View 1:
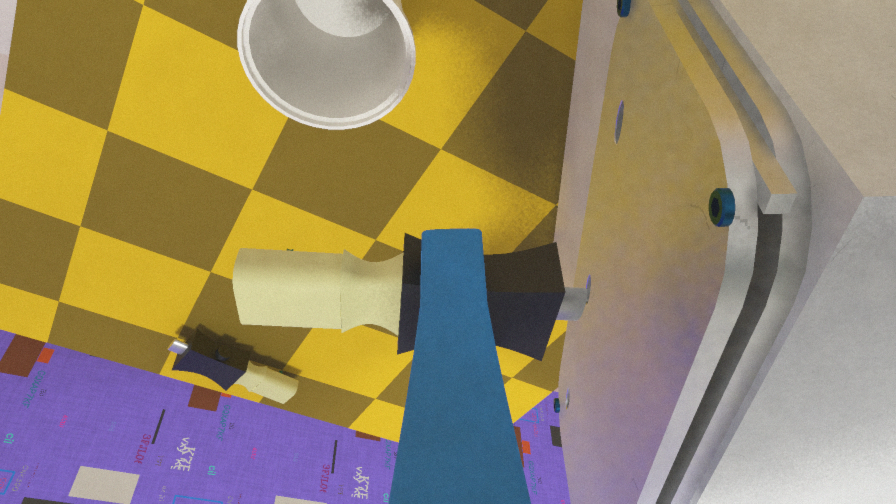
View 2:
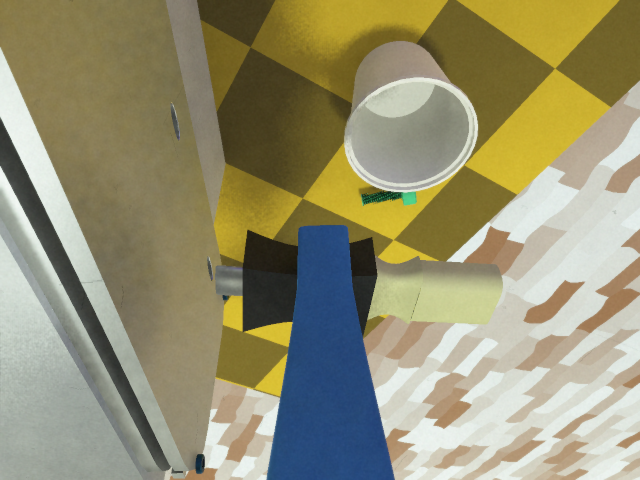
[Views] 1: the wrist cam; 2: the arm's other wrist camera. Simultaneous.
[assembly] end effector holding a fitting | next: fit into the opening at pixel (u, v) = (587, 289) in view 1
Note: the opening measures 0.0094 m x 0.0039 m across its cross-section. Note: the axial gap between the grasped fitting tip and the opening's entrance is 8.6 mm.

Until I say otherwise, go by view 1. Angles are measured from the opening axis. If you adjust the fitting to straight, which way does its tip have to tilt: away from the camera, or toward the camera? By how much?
Toward the camera, 5 degrees

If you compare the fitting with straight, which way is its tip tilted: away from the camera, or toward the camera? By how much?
Away from the camera, 5 degrees

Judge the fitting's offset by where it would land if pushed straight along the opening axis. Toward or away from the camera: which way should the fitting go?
Away from the camera
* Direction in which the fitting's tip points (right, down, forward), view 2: [-1.00, -0.06, -0.08]
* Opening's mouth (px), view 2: (175, 122)
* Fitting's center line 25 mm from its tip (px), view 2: (327, 286)
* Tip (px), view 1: (581, 304)
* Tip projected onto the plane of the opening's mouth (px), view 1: (627, 303)
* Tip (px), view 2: (216, 280)
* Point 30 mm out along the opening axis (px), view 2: (307, 118)
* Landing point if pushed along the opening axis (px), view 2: (177, 281)
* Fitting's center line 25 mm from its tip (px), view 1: (450, 297)
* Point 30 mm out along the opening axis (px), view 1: (465, 293)

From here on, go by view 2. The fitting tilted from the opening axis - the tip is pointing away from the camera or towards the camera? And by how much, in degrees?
4 degrees towards

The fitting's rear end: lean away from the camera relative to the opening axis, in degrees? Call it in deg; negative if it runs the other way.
+4
